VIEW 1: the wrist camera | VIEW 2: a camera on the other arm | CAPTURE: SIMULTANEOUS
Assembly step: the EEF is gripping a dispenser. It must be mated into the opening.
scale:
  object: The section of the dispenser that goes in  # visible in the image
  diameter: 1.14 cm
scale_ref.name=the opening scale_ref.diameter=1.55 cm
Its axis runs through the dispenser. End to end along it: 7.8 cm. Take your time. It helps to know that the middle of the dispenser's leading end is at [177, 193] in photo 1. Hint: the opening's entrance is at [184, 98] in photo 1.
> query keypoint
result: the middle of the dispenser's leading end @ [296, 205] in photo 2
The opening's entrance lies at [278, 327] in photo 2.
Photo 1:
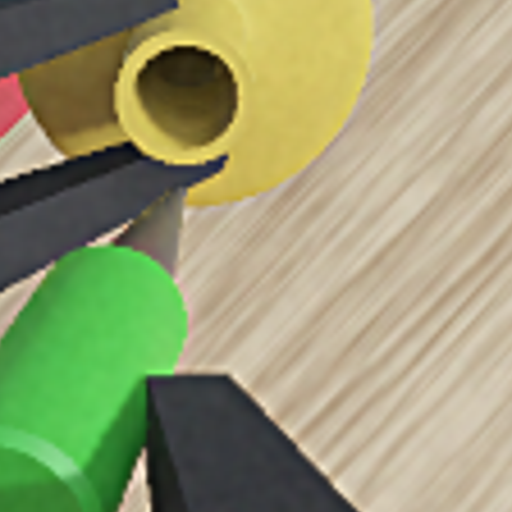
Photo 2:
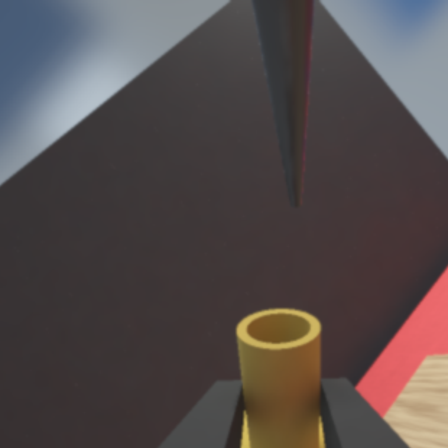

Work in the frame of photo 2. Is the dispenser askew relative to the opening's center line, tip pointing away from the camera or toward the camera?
Away
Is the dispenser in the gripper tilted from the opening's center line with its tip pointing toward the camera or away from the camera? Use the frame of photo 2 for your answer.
Away
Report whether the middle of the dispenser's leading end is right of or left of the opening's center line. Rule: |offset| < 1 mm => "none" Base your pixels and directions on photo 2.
Right
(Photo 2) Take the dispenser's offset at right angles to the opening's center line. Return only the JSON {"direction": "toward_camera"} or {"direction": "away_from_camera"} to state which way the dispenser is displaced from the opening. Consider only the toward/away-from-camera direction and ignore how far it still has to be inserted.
{"direction": "toward_camera"}
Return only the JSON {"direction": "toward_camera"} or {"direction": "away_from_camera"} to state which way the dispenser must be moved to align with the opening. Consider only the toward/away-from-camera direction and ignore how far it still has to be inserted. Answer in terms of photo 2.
{"direction": "away_from_camera"}
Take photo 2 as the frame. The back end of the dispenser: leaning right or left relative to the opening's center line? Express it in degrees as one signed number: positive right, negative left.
-2
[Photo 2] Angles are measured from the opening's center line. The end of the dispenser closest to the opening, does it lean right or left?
It leans right.
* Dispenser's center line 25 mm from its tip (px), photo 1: [139, 265]
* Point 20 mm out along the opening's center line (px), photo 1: [182, 135]
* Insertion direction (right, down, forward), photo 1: [0.09, -0.37, 0.92]
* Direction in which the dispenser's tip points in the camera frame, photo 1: [0.23, -0.37, 0.90]
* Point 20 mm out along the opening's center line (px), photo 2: [274, 245]
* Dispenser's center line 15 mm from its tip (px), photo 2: [290, 121]
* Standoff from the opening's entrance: 2.9 cm
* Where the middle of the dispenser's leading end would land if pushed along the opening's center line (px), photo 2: [299, 330]
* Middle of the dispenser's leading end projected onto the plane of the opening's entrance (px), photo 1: [182, 132]
